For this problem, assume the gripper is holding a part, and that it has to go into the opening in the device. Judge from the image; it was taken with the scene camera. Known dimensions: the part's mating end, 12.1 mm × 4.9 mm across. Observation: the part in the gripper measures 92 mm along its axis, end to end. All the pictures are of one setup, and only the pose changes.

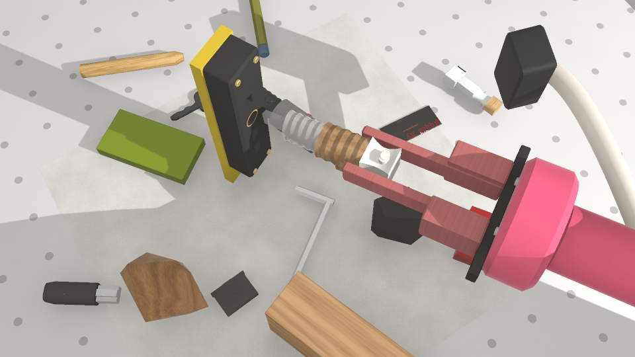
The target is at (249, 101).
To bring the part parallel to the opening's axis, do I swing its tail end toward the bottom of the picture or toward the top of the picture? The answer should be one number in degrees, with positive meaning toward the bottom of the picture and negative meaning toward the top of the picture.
5.3
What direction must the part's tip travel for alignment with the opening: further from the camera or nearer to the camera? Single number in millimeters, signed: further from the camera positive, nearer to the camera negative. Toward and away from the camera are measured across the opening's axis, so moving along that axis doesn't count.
-24.1
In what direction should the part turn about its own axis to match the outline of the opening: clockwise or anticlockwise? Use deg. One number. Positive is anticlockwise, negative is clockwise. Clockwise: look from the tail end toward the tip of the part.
-1.5

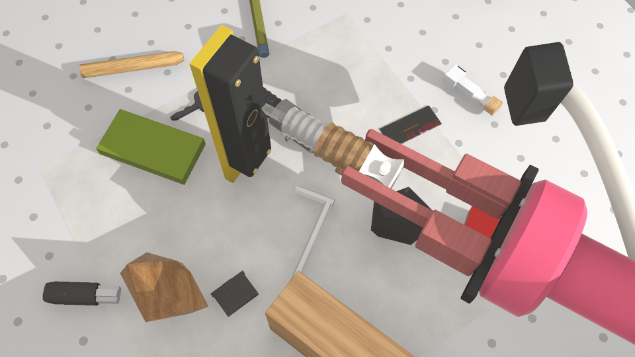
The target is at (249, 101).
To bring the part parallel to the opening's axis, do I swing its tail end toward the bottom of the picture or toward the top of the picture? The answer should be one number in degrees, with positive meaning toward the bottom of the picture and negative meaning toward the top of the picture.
0.0
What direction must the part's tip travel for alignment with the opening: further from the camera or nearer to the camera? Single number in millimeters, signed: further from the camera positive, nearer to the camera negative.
-5.0
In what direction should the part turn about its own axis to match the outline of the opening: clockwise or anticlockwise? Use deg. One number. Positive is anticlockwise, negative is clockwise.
-16.3

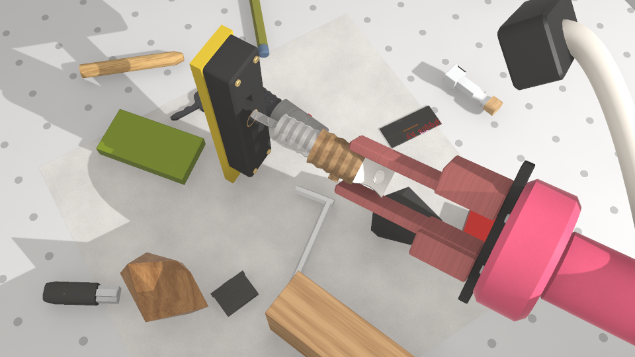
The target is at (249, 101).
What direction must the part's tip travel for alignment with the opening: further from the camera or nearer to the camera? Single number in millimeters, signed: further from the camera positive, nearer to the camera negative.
4.2
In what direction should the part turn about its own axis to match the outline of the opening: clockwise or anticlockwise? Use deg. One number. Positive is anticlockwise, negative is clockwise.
-21.9
